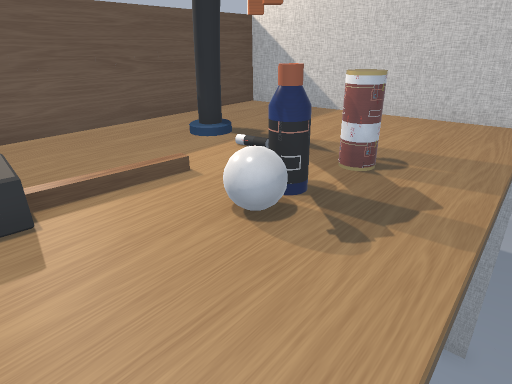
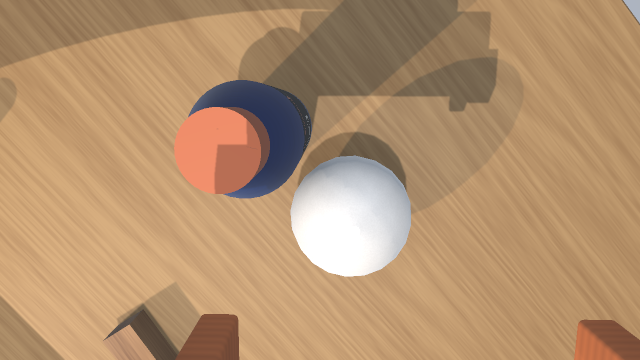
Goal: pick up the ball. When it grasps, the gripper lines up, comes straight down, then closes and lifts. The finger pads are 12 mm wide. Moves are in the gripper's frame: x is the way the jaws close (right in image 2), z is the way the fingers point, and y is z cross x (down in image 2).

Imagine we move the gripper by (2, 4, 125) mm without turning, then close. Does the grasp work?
No
